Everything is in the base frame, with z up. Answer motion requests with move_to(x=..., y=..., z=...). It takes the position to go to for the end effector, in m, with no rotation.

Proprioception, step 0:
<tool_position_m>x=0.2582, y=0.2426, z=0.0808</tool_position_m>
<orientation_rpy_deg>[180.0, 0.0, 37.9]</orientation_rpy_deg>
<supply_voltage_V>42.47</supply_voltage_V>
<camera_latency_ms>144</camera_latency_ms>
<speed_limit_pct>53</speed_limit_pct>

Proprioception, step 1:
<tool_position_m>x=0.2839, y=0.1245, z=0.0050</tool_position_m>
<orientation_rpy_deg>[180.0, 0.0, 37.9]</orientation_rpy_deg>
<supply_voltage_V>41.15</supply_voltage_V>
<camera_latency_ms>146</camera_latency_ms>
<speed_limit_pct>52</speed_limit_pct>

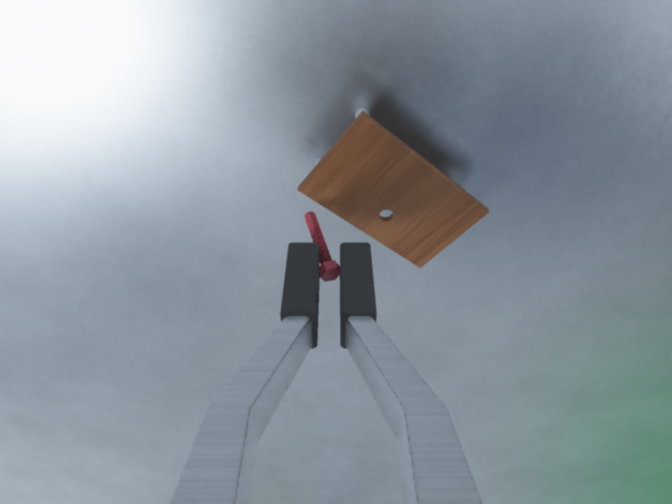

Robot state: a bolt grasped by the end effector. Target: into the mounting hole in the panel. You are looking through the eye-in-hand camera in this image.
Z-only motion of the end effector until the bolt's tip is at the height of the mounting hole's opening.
move_to(x=0.2839, y=0.1245, z=0.0001)
